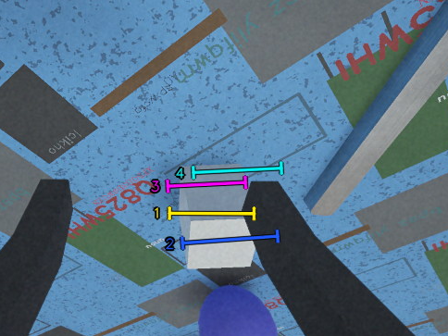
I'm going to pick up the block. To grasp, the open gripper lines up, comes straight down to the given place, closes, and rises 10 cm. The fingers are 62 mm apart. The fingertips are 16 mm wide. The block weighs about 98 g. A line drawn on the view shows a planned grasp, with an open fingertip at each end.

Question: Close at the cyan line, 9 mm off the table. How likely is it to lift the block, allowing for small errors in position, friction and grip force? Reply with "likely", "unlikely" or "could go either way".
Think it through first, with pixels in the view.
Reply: Open fingertips: (193, 172) and (281, 168)
Way in: a finger hits the block at (202, 226).
Answer: unlikely
